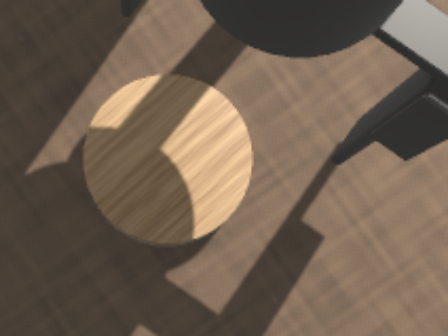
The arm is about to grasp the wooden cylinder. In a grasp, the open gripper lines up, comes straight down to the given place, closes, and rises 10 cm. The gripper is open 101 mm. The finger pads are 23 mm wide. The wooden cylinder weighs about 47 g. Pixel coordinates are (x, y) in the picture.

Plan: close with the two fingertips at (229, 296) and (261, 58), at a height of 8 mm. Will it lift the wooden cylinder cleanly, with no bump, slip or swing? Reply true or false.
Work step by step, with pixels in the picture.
Way in: clear.
The fingers overlap it by 13 mm from their tips.
They meet a corner or a slope.
That's too steep for friction to hold.
Answer: false
